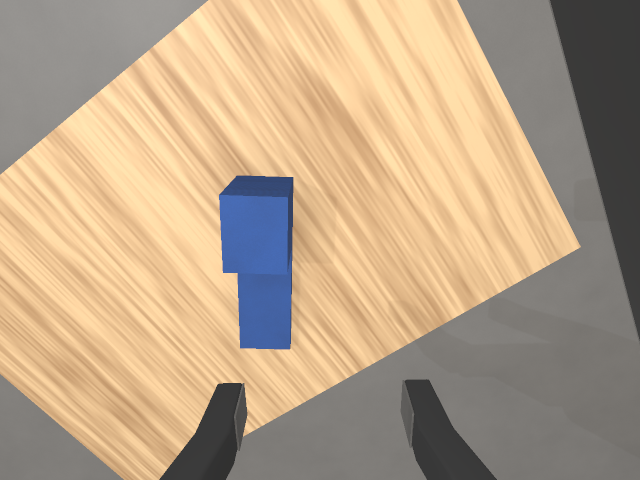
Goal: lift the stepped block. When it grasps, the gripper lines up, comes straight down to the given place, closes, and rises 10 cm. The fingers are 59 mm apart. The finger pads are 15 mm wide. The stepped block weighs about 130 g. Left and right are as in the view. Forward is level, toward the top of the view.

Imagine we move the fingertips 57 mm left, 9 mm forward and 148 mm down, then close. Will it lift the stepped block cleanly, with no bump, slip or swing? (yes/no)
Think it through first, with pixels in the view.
Open fingertips: [198, 240] and [282, 239]
Their height above the table: 13 mm
Way in: a finger hits the stepped block at [276, 252].
Answer: no
